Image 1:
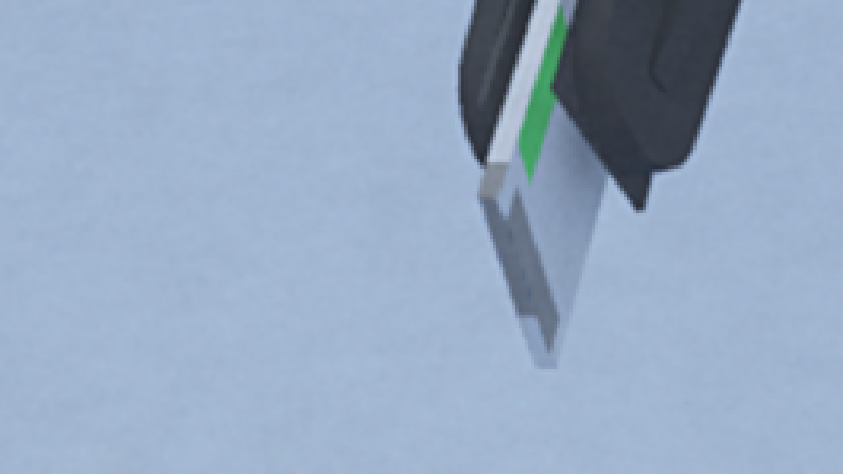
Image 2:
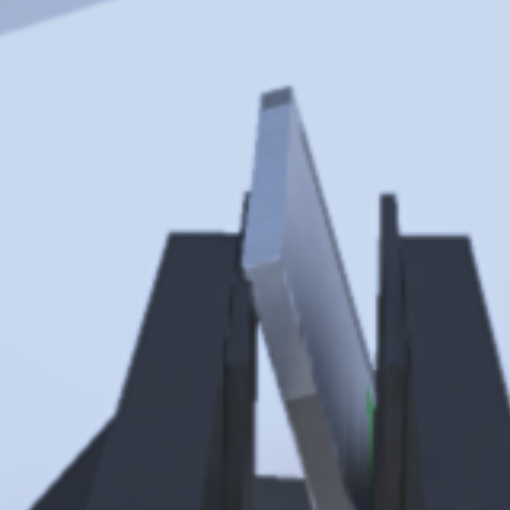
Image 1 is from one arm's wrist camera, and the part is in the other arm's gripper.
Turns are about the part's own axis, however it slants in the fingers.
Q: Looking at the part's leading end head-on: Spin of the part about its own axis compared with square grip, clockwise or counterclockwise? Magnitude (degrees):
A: 17° clockwise
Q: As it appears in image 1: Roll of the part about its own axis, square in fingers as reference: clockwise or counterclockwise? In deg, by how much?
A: 17° clockwise
